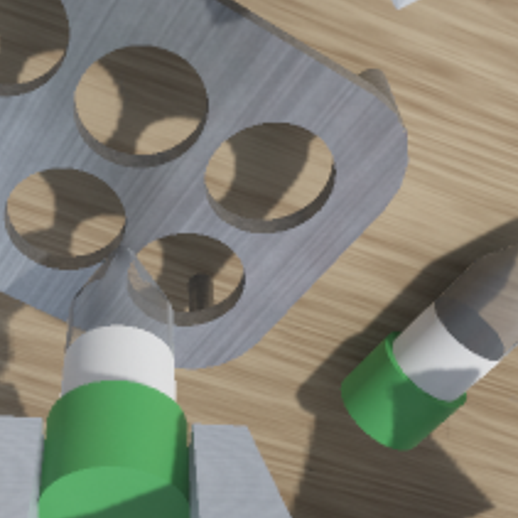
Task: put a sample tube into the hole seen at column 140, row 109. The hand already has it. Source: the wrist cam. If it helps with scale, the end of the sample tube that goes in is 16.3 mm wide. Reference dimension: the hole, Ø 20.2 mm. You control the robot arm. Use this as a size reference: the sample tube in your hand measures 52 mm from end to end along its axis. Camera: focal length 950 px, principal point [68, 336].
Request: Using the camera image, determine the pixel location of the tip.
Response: [122, 256]
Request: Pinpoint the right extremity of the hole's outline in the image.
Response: [208, 111]
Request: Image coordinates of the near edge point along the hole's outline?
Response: [143, 45]
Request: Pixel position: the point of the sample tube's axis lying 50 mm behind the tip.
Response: [114, 501]
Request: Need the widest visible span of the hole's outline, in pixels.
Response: 135 px
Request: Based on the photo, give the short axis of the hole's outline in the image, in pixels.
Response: 122 px
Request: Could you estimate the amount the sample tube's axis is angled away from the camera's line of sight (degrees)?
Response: 39 deg
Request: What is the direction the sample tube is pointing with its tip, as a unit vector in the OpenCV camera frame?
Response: [0.06, -0.69, 0.72]
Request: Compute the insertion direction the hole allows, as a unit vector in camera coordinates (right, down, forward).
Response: [0.08, -0.66, 0.75]
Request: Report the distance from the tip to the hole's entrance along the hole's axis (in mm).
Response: 1.1 mm
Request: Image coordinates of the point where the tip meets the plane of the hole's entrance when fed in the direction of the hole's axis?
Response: [122, 253]
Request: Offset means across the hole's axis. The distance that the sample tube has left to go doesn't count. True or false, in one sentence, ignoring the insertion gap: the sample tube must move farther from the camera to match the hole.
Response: False, it must not move farther from the camera.
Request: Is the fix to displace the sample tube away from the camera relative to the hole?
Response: No
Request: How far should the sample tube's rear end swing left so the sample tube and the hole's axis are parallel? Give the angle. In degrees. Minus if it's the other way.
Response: 1
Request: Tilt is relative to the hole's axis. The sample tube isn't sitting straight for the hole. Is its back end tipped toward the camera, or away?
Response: Away
